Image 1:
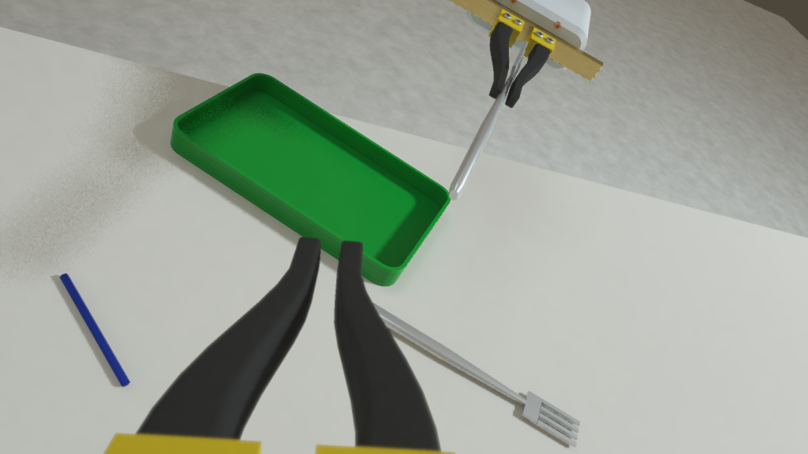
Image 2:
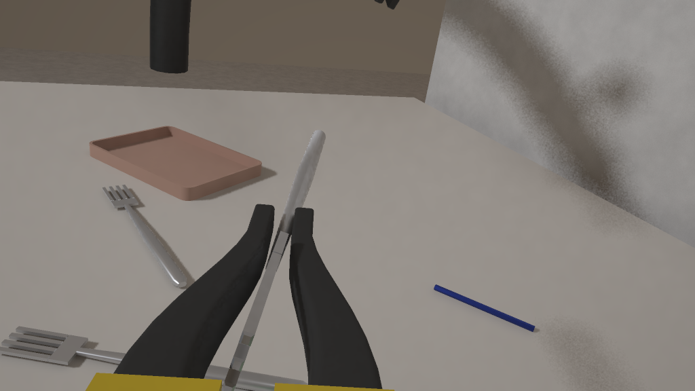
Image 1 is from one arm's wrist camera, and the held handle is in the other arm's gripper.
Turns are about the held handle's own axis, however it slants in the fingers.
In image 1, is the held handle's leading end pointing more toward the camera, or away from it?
toward
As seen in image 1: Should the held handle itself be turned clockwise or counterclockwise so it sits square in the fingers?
clockwise
